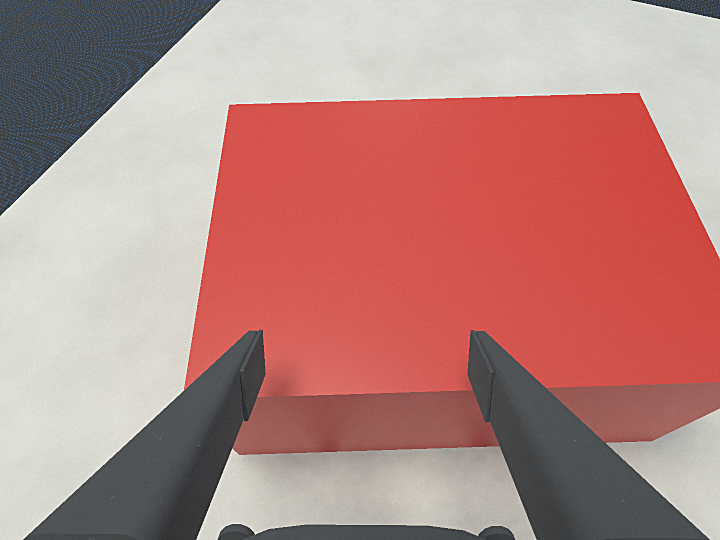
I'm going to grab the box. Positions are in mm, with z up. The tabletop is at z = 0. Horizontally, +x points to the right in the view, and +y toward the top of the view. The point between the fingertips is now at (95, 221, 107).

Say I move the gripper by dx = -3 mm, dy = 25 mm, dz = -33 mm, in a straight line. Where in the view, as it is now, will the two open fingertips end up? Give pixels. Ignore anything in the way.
(278, 322) and (438, 322)

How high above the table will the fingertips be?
75 mm

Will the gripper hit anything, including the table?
Yes
